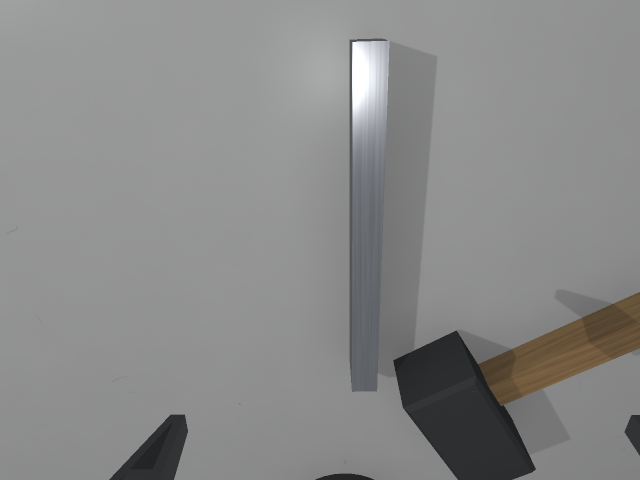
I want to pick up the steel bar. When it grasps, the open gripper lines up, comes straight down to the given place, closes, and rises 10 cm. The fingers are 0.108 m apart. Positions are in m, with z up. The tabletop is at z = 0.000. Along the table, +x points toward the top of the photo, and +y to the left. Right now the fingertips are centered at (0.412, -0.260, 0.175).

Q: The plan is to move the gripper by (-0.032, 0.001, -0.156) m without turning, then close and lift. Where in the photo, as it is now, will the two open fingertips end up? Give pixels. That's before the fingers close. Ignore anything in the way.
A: (264, 248) and (447, 248)

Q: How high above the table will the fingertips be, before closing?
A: 0.019 m

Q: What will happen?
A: It's held firmly, and lifts cleanly.
